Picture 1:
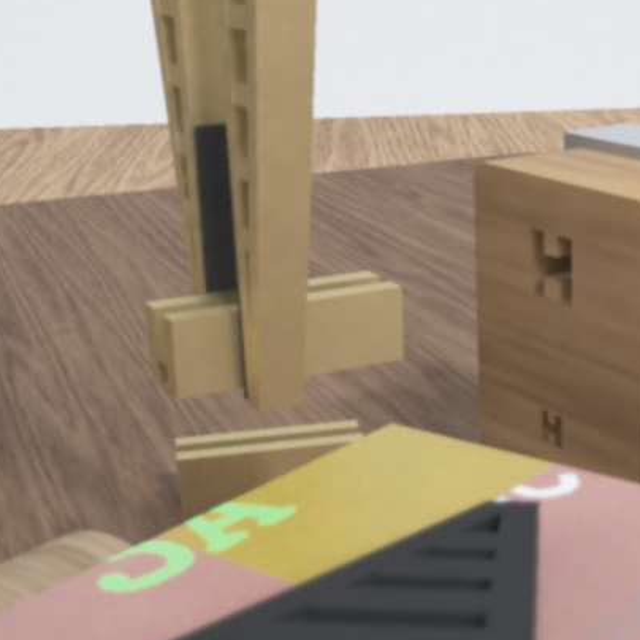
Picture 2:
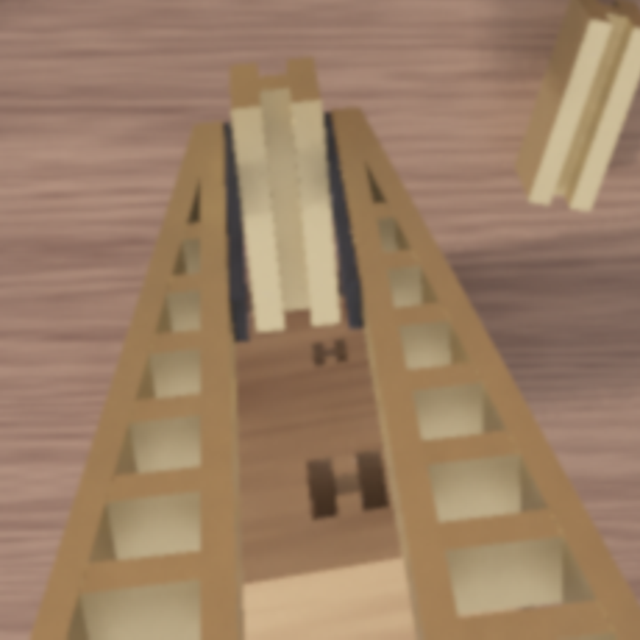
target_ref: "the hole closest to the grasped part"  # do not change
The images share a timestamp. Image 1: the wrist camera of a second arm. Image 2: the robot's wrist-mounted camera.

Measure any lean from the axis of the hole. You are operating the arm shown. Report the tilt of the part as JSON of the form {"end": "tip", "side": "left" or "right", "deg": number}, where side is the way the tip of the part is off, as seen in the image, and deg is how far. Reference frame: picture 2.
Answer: {"end": "tip", "side": "left", "deg": 4}
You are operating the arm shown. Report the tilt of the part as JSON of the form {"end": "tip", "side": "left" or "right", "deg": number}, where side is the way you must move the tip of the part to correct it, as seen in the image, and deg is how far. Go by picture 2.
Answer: {"end": "tip", "side": "right", "deg": 4}
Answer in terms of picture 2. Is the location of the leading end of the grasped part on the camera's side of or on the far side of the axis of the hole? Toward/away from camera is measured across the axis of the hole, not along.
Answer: Far side
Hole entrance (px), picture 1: (550, 267)
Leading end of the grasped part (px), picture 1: (385, 314)
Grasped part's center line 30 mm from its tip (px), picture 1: (203, 343)
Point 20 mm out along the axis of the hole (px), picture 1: (454, 286)
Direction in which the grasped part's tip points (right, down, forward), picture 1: [0.85, -0.17, 0.50]
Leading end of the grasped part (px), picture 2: (295, 300)
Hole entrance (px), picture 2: (346, 483)
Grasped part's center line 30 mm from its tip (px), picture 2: (277, 123)
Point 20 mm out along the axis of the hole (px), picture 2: (328, 383)
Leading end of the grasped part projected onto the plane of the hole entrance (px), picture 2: (329, 478)
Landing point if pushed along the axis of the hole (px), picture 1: (559, 278)
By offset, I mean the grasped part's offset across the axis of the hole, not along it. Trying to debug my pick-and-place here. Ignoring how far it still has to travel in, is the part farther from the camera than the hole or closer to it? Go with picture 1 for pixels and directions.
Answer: Closer
